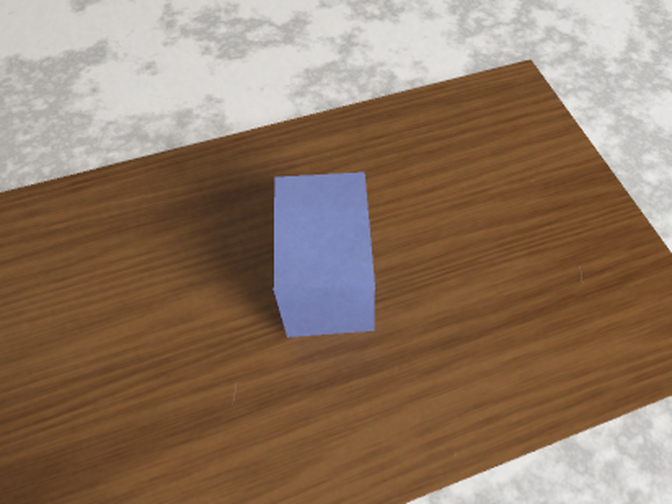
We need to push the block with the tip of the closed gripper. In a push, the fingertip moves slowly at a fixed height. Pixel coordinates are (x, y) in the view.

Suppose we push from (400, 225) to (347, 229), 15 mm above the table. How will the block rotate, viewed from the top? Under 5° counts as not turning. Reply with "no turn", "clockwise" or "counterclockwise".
counterclockwise
